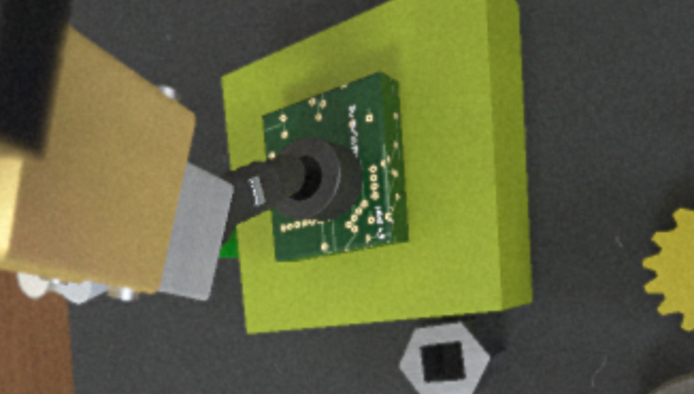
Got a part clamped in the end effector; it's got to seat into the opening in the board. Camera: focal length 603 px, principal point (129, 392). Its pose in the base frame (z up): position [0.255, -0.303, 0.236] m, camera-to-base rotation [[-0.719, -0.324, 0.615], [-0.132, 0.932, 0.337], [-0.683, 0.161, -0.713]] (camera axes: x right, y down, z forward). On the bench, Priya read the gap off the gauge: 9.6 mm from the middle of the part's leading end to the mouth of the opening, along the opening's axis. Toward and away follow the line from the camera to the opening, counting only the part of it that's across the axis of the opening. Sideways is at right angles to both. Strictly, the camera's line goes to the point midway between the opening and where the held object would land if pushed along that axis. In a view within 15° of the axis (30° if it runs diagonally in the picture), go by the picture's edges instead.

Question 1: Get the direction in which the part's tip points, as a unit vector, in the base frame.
[-0.02, -0.33, -0.94]
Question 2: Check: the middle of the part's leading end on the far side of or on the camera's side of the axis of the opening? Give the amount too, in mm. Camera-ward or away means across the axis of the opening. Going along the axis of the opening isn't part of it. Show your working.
Tip at (291, 172), opening at (302, 178)
Gap along the axis ≈ 9.6 mm
Pushed straight in, it lands at (308, 175)
Its miss has a component of 5.3 px towards the camera
Scale that way ≈ 3.16 px/mm
Offset = 5.3 / 3.16 = 1.7 mm
=> 1.7 mm to the camera's side
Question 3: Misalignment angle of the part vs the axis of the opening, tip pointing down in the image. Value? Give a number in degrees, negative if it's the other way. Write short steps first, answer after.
Tip at (291, 172)
20 mm back along its center line: (247, 192)
If it were straight, that would be at (251, 164)
The difference has a component of 28.1 px down in the image
At about 4.28 px/mm, that's 28.1 / 4.28 = 6.6 mm
Its tail end leans asin(6.6 / 20) = 19° that way, so its tip points up in the image
=> -19
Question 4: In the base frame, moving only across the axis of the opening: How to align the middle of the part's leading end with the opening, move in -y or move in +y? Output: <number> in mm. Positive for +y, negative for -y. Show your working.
Move down in the image ≈ 1.1 mm, along [0.07, 1.00, 0.00]
Move away from the camera ≈ 1.7 mm, along [1.00, -0.07, 0.00]
y: 1.1 × 1.0 + 1.7 × -0.07 = 1.0 mm
=> 1.0
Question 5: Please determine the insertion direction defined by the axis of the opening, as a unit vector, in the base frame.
[0.00, 0.00, -1.00]
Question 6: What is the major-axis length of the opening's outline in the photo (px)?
46
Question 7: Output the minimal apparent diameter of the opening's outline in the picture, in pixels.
38
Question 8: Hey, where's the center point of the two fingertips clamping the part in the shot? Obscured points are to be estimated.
(162, 235)
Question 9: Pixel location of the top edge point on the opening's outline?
(308, 156)
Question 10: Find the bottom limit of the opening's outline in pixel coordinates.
(296, 200)
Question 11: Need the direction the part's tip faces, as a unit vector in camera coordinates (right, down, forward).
[0.71, -0.45, 0.55]
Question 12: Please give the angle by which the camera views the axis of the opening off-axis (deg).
29
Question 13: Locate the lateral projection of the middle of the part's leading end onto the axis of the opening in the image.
(285, 175)
